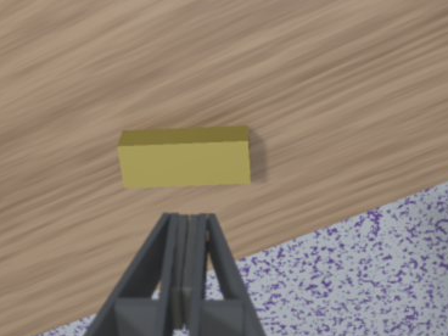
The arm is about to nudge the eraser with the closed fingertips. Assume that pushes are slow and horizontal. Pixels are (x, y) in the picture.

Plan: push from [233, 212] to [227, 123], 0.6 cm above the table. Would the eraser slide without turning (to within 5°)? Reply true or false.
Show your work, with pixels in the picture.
In the picture, it goes mostly up.
The center of mass is at [186, 156].
The push's line passes right of the center of mass.
Pushing up, right of the center of mass, turns it counterclockwise.
Answer: false
